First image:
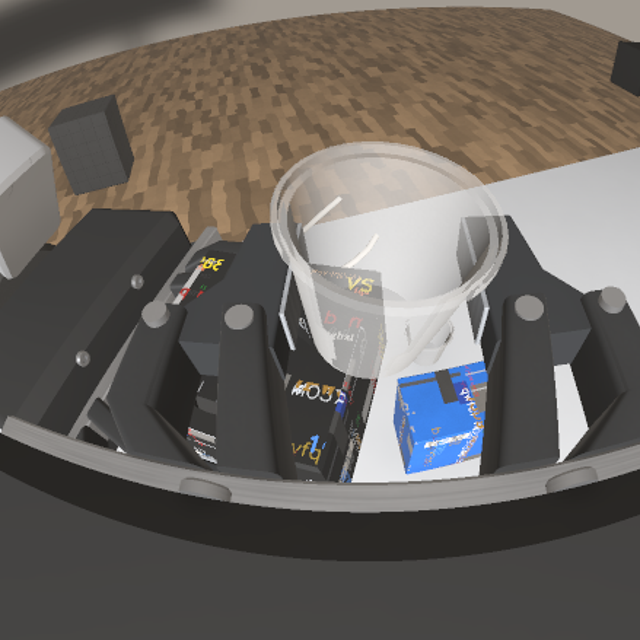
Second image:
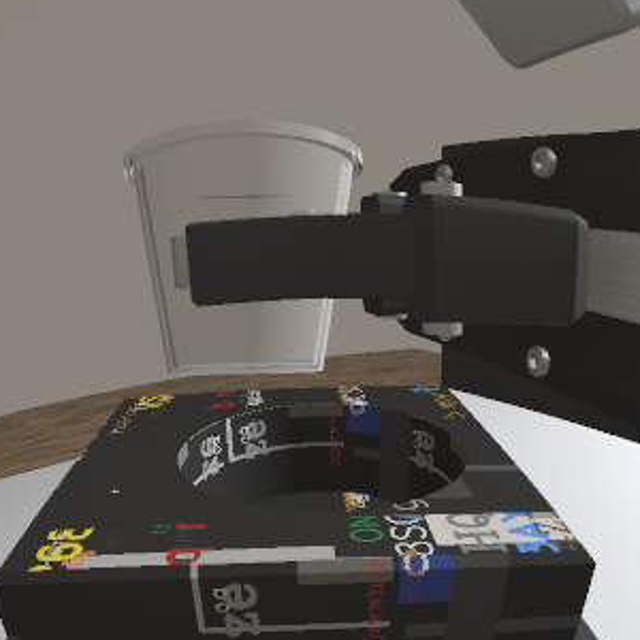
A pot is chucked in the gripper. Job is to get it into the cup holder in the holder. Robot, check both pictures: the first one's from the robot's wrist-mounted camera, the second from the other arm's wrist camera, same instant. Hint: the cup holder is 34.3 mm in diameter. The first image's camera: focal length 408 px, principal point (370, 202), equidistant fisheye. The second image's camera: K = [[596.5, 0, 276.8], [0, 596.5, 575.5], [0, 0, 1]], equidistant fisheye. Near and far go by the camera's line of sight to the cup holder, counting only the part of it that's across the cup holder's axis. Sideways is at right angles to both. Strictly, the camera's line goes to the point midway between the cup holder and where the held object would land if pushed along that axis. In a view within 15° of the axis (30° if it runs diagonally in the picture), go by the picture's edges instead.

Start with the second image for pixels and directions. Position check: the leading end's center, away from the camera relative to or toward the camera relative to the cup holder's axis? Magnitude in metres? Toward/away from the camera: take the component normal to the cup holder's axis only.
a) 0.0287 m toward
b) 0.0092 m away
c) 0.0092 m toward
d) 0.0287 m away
d

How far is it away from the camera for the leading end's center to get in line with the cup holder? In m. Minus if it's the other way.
-0.0287

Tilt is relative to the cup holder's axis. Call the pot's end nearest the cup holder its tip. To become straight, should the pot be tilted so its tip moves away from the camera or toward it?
It should be tilted so its tip moves away from the camera.

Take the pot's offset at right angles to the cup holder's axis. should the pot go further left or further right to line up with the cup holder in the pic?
further right

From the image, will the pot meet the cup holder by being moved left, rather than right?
No

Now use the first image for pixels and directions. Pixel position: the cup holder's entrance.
(238, 349)

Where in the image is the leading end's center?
(368, 327)

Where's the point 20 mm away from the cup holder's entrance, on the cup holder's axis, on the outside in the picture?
(208, 293)

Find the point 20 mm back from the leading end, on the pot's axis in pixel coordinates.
(380, 270)

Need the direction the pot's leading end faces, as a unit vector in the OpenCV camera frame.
[-0.11, 0.75, 0.65]

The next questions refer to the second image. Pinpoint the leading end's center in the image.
(245, 370)

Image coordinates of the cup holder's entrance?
(322, 445)

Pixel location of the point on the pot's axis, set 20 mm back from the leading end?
(243, 249)

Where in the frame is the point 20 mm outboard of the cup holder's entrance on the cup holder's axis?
(318, 276)

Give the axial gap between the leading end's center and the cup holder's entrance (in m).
0.0026

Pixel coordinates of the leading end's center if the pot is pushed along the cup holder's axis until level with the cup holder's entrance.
(246, 386)

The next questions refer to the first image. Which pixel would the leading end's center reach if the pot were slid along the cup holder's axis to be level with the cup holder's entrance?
(369, 334)

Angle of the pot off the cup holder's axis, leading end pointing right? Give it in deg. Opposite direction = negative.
-8.2

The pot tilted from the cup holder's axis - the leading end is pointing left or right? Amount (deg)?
8.2° left
